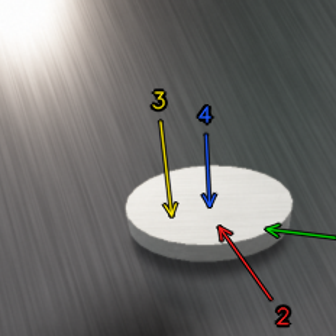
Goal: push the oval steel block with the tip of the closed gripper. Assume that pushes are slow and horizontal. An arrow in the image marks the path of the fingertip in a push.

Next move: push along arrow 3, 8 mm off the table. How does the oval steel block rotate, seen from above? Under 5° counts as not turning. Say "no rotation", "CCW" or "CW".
CCW
